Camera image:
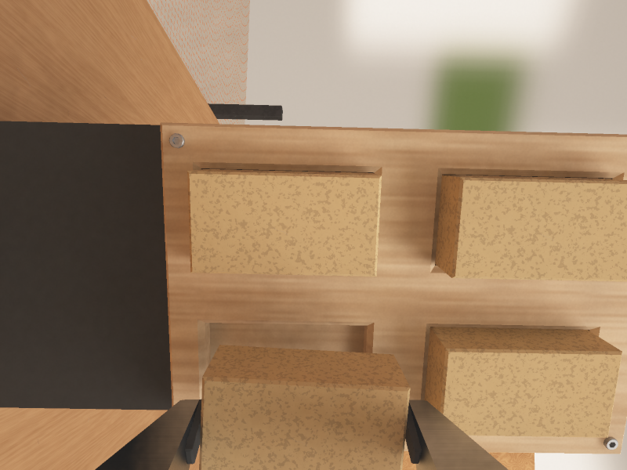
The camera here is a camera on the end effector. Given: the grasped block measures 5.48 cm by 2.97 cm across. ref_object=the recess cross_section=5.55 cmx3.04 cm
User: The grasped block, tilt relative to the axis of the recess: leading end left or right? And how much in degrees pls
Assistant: 0 deg
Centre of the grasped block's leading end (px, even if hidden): (304, 392)
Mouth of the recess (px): (285, 368)
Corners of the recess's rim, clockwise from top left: (203, 324), (367, 327), (363, 409), (205, 406)
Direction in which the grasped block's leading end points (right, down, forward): [-0.02, -0.12, 0.99]
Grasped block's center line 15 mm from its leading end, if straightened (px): (303, 423)
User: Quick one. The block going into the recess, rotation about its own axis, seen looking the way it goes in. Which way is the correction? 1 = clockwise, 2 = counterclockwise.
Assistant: 2
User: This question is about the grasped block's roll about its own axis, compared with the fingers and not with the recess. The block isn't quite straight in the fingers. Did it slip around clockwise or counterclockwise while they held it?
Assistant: It slipped around clockwise, 3 degrees.
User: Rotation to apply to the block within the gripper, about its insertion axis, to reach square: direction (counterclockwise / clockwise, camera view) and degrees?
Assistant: counterclockwise, 3°
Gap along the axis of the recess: 10.3 mm
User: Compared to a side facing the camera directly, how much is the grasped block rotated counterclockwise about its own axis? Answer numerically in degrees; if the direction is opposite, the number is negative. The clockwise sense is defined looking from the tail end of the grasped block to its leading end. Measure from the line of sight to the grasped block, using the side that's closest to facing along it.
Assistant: -3
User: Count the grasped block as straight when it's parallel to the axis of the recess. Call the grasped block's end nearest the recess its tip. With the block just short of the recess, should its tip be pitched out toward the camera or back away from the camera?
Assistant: Out toward the camera
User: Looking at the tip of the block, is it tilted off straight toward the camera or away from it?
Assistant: Away
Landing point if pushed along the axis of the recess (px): (304, 375)
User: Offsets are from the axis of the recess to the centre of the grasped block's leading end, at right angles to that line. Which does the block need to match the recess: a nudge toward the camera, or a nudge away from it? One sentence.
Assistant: It needs a nudge toward the camera.
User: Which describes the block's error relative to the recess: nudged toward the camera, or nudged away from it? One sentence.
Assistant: It's nudged away from the camera.
